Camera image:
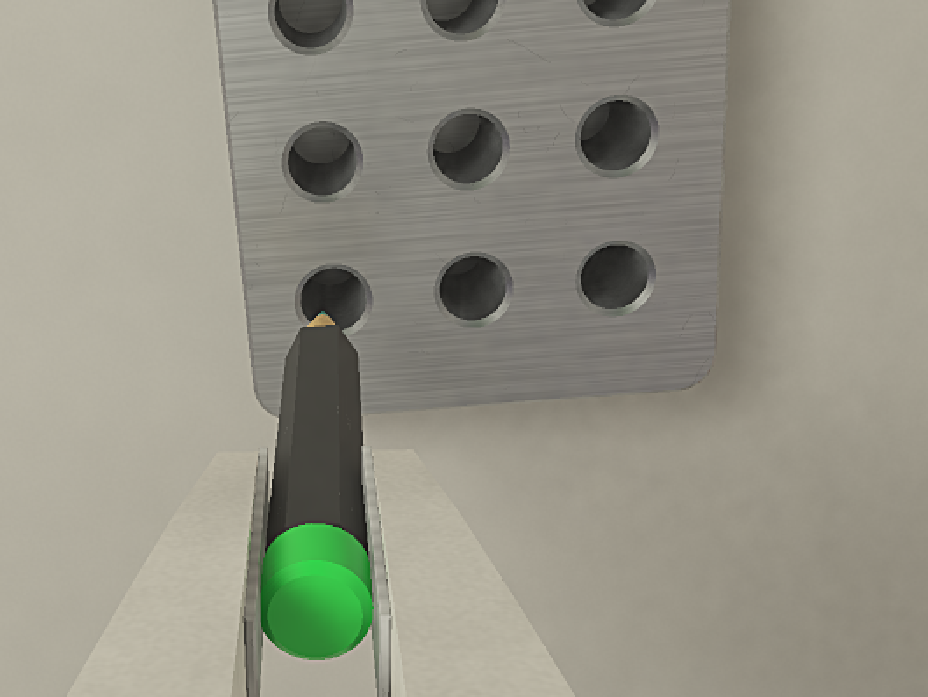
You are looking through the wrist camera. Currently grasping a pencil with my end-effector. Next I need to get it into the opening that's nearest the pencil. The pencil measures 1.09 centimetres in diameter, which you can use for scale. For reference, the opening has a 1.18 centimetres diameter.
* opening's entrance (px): [333, 301]
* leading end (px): [322, 314]
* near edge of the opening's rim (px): [331, 269]
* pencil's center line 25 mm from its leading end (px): [321, 367]
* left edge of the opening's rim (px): [300, 303]
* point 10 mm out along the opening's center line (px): [334, 319]
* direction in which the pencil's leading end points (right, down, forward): [0.04, -0.36, 0.93]
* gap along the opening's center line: 15.9 mm
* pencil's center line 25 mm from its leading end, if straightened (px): [324, 367]
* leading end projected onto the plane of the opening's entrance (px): [321, 287]
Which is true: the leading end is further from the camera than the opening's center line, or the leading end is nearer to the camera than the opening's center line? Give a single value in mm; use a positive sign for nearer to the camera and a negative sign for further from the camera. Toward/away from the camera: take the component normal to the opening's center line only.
2.8
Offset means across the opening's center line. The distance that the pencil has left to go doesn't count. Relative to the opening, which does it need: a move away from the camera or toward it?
away
